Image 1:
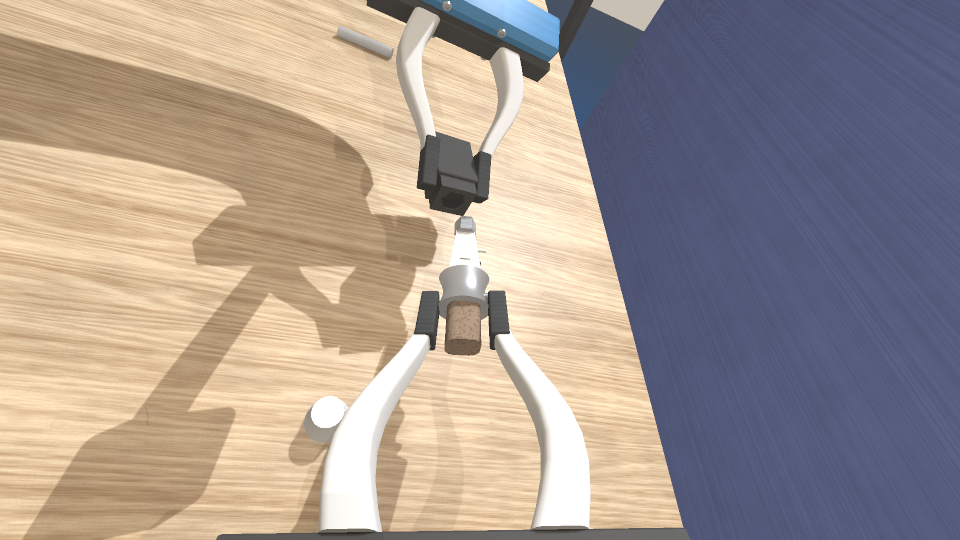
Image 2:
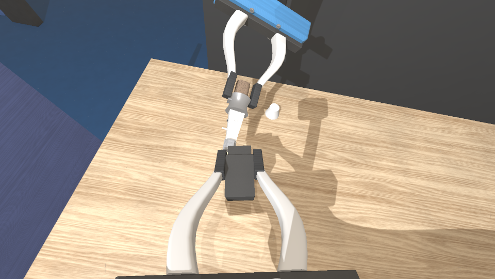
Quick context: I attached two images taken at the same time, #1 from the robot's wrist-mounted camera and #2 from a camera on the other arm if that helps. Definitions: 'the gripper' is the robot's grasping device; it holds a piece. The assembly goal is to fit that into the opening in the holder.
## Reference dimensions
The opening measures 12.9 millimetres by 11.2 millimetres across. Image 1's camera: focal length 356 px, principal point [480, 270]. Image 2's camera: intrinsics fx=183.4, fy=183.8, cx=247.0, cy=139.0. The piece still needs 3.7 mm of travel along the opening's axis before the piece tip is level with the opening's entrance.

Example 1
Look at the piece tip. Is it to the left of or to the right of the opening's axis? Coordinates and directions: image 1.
right

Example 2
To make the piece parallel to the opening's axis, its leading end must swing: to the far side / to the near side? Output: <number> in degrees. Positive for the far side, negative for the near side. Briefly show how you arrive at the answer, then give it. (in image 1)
If it were straight, the piece would be seen about 49° from end-on
It's seen about 40° from end-on
Its back end leans 49 - 40 = 9° to the near side, so its leading end points to the far side
Final answer: -9

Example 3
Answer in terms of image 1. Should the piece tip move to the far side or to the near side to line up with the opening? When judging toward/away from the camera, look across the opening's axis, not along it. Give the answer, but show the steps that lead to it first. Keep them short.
Image 1: leading end at [465, 223], opening at [453, 201]
Image 2: leading end at [228, 150], opening at [239, 149]
Let g be the gap along the axis, d the offset away from image 1's camera, and s the offset to the right in image 1
s ≈ 4.8 mm
In image 1 it looks 12.7 mm out along the axis: 0.72 g + 0.7 d - 0.01 s = 12.7
In image 2 it looks -0.7 mm out along the axis: 0.92 g - 0.35 d + 0.18 s = -0.7
Solving: g = 3.8 mm, d = 14.3 mm
Final answer: near side

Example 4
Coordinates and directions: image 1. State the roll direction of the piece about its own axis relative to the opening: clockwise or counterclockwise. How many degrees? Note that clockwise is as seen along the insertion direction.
18° counterclockwise

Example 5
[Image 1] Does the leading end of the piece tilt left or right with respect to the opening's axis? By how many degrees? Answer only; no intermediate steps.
7° right

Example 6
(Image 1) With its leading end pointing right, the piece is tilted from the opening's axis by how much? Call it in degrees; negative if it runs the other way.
7
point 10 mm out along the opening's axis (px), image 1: [455, 215]
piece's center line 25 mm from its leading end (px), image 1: [464, 254]
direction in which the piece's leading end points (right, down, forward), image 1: [-0.01, -0.74, 0.67]
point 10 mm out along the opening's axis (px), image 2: [239, 139]
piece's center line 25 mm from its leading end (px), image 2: [233, 127]
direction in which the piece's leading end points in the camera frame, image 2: [-0.17, 0.91, -0.37]
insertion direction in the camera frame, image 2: [0.02, 0.90, -0.44]
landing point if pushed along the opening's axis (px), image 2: [228, 154]
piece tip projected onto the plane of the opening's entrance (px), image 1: [464, 218]
